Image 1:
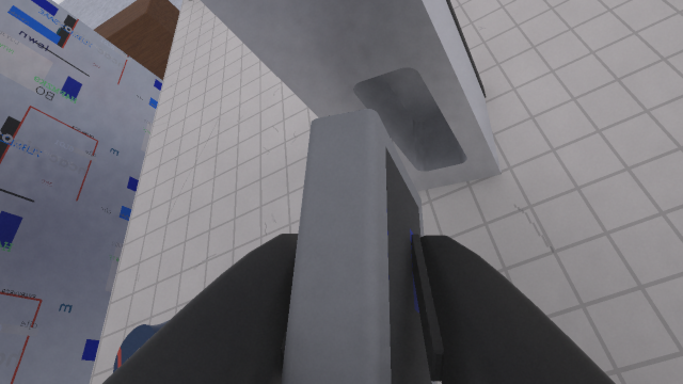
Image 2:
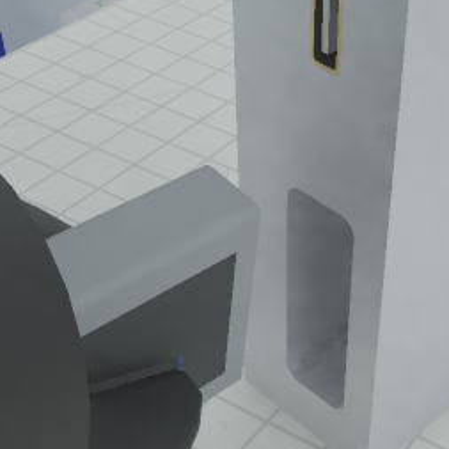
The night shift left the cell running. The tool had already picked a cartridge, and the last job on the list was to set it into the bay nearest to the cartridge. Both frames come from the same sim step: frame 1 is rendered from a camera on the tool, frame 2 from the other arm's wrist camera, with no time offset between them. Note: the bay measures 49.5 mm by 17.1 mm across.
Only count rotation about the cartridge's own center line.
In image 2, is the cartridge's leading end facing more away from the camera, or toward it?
away

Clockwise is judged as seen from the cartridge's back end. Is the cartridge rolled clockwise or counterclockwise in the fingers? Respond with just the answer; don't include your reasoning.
counterclockwise

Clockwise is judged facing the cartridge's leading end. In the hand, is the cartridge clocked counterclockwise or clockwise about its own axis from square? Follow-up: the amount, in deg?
19° clockwise

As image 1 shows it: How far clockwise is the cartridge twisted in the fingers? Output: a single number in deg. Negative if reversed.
-19

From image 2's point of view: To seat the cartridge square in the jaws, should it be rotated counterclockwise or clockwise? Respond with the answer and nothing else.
clockwise
